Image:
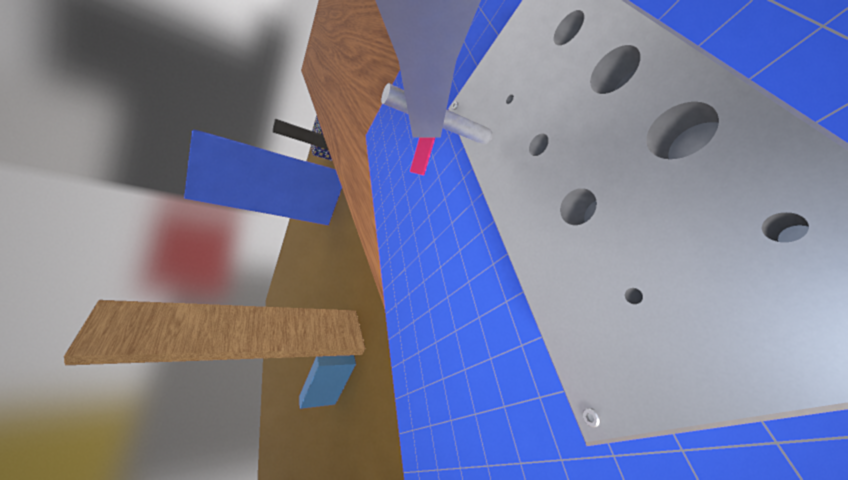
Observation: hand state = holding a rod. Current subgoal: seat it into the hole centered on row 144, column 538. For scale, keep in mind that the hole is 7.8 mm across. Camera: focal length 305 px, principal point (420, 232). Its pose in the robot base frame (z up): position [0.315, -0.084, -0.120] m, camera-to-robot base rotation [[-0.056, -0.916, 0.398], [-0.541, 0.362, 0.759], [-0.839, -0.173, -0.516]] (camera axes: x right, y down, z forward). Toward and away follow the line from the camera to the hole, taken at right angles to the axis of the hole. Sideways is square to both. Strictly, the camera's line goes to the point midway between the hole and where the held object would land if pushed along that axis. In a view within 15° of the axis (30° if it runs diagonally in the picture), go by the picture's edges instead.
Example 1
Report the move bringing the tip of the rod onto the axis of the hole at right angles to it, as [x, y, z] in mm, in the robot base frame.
[-11.9, -15.1, 0.0]
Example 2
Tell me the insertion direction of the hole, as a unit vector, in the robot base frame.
[0.00, 0.00, -1.00]
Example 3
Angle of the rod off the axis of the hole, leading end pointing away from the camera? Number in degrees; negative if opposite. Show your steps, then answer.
If it were straight, the rod would be seen about 52° from end-on
It's seen about 54° from end-on
Its rear end leans 54 - 52 = 2° farther from the camera, so its leading end points closer to the camera
=> -2
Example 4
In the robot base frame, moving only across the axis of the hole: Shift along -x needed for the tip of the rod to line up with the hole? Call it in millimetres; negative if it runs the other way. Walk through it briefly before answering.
Move down in the image ≈ -5.0 mm, along [-0.60, 0.80, 0.00]
Move farther from the camera ≈ -18.5 mm, along [0.80, 0.60, 0.00]
x: -5.0 × -0.6 + -18.5 × 0.8 = -11.8 mm
=> 11.8
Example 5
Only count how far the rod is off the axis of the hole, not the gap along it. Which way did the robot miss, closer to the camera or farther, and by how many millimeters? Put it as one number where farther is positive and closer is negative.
+18.5 mm
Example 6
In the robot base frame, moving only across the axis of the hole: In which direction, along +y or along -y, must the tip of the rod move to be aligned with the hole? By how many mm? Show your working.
Move down in the image ≈ -5.0 mm, along [-0.60, 0.80, 0.00]
Move farther from the camera ≈ -18.5 mm, along [0.80, 0.60, 0.00]
y: -5.0 × 0.8 + -18.5 × 0.6 = -15.1 mm
=> 15.1 mm -y
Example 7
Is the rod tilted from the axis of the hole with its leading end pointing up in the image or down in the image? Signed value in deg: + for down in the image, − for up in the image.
-1
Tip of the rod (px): (490, 138)
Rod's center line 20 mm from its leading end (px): (447, 120)
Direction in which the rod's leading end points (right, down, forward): [0.86, 0.17, 0.49]
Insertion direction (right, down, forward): [0.84, 0.17, 0.52]
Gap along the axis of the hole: 5.2 mm
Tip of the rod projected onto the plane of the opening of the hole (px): (500, 142)
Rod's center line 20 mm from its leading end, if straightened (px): (449, 119)
